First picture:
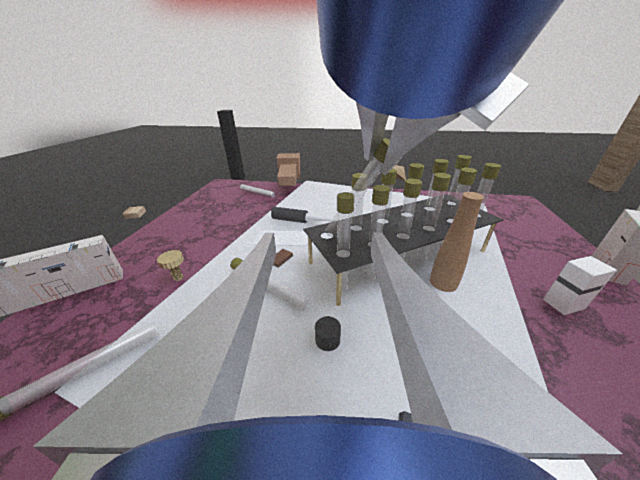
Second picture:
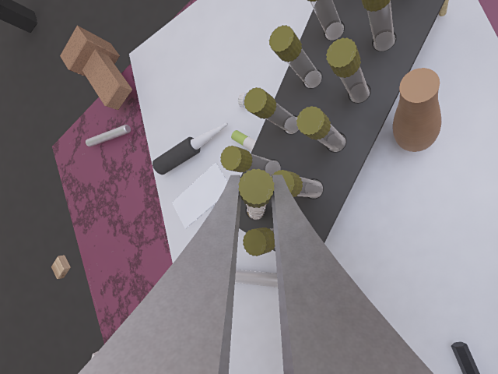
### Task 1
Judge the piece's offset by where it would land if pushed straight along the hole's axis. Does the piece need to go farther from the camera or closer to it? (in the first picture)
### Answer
Farther from the camera, by 3 mm.
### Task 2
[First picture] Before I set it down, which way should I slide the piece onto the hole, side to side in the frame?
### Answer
Left
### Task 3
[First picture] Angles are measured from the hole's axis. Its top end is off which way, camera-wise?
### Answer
Toward the camera.
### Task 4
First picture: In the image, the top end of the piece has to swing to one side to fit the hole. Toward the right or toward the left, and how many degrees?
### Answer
Toward the left, 26°
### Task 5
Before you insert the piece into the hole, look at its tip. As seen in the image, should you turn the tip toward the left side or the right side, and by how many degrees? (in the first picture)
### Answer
The right side, 26 degrees
